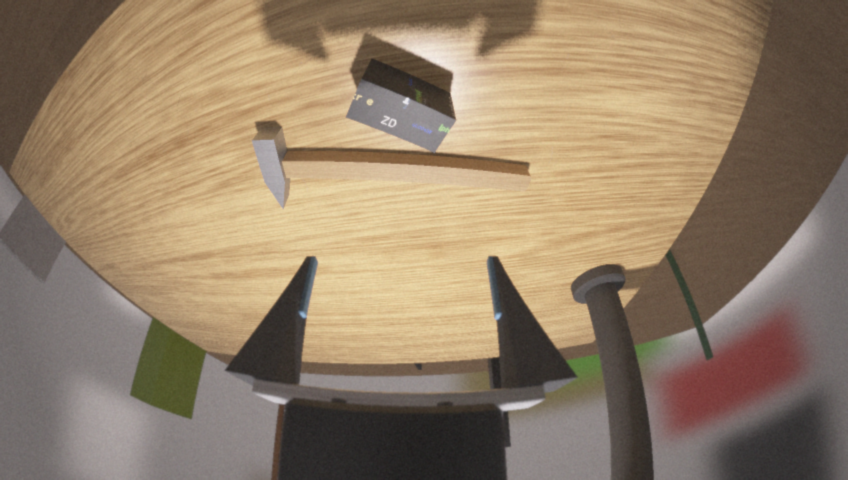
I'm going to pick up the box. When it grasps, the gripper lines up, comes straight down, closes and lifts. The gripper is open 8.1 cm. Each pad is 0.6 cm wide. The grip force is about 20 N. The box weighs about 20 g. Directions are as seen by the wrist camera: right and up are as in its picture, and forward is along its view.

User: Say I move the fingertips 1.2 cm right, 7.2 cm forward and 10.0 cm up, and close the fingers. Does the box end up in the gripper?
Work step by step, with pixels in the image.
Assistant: Open fingertips: [371, 118] and [480, 118]
Their height above the table: 1.1 cm
Way in: clear.
The fingers overlap it by 3.3 cm from their tips.
They meet a corner or a slope.
That's too steep for friction to hold.
Answer: No.

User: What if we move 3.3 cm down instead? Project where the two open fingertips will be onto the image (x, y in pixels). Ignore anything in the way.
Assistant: [319, 325] and [485, 326]

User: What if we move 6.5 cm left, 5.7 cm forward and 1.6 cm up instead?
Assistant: [262, 230] and [370, 229]

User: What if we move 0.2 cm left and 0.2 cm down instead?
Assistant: [313, 262] and [482, 262]

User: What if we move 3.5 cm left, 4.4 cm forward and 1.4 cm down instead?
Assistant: [291, 274] and [415, 276]

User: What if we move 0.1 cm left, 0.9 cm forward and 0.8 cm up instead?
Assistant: [321, 242] and [482, 242]

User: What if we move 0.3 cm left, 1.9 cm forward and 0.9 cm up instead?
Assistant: [323, 239] and [474, 239]

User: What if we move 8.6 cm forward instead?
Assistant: [356, 251] and [463, 251]

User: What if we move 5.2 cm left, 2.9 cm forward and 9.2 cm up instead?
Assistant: [266, 113] and [386, 102]
